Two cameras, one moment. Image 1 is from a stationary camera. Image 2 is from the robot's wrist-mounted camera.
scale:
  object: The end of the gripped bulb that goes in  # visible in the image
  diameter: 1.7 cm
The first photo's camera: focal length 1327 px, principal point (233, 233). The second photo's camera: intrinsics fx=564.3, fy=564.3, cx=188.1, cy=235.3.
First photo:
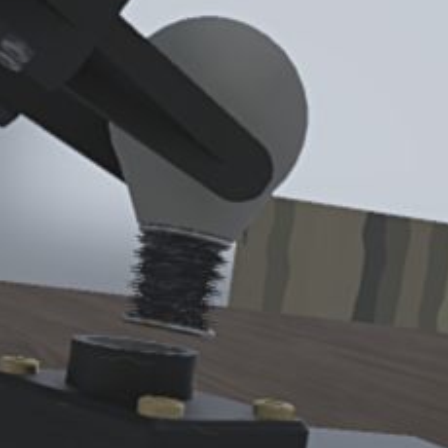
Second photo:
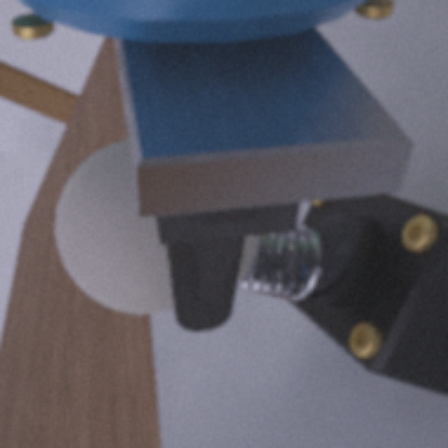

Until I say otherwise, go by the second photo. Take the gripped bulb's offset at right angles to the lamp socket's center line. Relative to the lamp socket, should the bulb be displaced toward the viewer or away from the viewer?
Toward the viewer
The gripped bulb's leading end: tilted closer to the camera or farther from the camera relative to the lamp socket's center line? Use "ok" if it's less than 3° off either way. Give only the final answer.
ok
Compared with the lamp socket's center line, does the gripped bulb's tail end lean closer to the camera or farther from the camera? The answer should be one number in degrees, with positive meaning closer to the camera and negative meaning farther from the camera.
1
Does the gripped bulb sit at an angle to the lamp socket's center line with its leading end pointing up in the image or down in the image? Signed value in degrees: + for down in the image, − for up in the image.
-6
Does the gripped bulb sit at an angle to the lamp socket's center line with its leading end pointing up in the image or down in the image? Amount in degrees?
up, 6°
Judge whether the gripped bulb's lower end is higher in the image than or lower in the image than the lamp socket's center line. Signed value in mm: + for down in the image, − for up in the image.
5
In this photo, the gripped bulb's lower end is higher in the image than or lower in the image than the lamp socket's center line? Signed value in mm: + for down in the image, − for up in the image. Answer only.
5
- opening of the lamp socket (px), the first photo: (135, 344)
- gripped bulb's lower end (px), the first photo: (166, 330)
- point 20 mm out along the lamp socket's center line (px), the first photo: (151, 227)
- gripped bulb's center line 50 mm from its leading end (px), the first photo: (222, 48)
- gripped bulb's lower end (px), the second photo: (301, 264)
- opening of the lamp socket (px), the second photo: (325, 251)
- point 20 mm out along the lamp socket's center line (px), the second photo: (249, 220)
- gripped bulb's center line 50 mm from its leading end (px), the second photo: (84, 212)
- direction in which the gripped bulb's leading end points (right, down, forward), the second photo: [0.90, 0.22, 0.38]
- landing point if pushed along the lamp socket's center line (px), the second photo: (311, 268)
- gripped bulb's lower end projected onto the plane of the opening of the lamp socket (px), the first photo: (164, 347)
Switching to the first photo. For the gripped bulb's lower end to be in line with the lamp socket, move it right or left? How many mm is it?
left, 5 mm
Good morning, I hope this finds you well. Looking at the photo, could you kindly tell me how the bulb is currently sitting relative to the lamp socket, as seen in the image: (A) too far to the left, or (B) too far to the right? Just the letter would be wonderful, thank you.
B
